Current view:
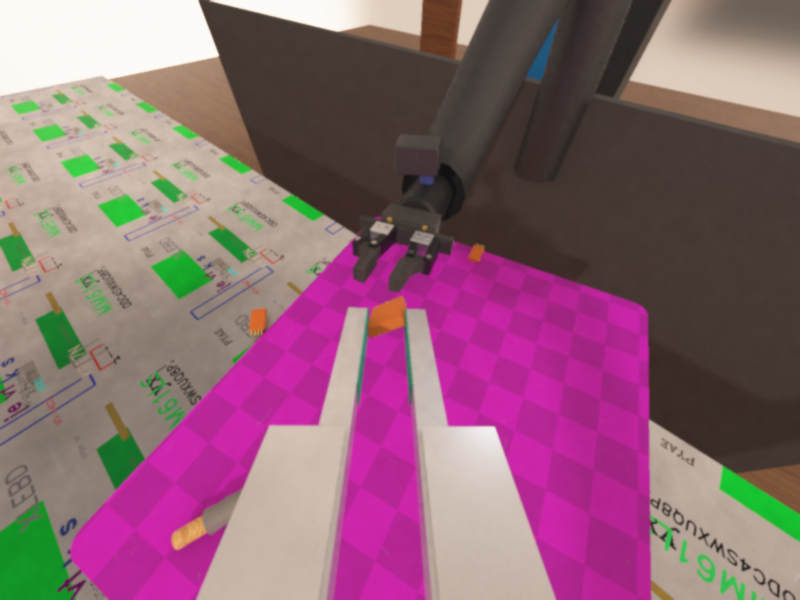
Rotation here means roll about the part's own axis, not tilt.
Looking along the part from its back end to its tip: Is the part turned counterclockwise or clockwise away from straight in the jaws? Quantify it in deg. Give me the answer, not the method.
counterclockwise, 25°
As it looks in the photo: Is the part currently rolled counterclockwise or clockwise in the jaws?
counterclockwise
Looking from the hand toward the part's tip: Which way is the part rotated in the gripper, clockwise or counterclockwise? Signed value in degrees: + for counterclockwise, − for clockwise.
25
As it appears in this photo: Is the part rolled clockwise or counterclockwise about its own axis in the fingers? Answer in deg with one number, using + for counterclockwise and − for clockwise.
25
